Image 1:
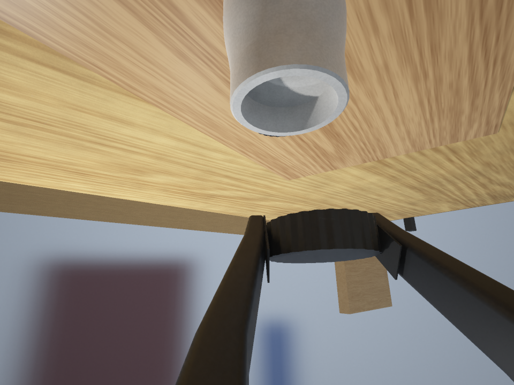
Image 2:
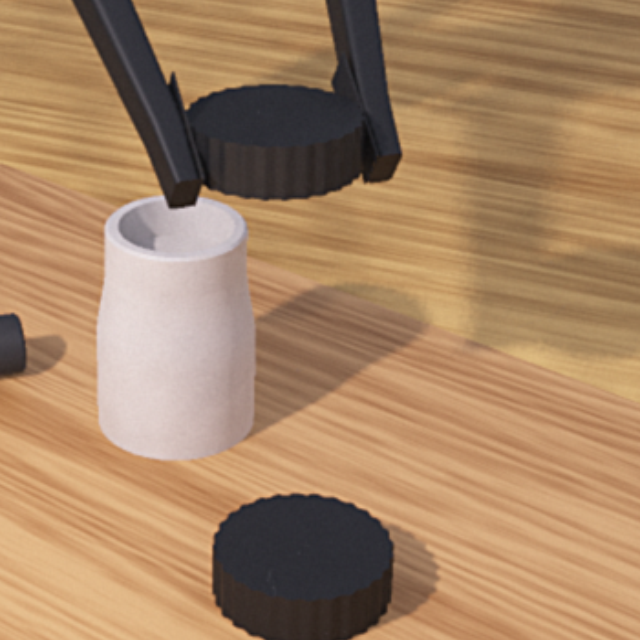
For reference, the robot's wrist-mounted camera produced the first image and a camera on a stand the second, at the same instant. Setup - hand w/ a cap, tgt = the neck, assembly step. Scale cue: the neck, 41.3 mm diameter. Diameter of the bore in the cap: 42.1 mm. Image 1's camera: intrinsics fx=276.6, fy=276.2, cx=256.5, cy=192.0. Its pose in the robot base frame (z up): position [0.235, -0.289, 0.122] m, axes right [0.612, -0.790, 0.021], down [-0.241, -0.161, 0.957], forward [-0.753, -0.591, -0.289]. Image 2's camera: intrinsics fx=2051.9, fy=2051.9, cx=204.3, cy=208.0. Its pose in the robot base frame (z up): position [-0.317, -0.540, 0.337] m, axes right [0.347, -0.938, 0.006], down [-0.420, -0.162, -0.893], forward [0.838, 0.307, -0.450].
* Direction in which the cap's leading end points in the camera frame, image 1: [-0.03, -0.94, 0.35]
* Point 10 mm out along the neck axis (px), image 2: [176, 194]
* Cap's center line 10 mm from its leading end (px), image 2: [274, 131]
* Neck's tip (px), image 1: [288, 108]
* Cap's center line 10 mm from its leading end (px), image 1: [320, 246]

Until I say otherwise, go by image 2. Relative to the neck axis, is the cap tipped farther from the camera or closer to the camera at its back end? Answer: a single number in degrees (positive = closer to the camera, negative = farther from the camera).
-3

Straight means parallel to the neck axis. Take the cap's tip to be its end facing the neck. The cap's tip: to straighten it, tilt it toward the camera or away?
Away, by 3°.

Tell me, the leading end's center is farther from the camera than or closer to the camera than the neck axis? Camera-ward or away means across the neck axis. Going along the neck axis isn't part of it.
Closer
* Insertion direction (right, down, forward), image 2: [-0.01, 0.89, 0.45]
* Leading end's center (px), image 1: [318, 223]
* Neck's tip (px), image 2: [176, 225]
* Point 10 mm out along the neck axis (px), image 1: [290, 134]
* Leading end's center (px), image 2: [273, 166]
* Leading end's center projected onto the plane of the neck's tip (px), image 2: [271, 279]
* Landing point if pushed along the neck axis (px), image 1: [312, 153]

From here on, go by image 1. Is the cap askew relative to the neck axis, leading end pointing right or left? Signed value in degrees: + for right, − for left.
-1

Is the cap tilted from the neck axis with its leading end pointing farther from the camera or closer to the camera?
Farther
